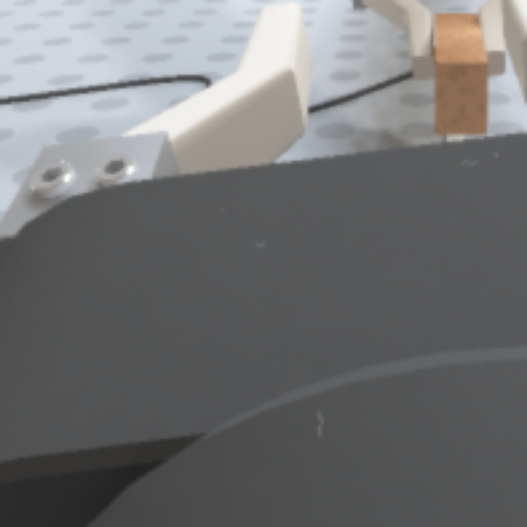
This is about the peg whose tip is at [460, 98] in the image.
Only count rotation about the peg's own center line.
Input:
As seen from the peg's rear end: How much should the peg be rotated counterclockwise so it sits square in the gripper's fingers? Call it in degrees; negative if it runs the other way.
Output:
-4
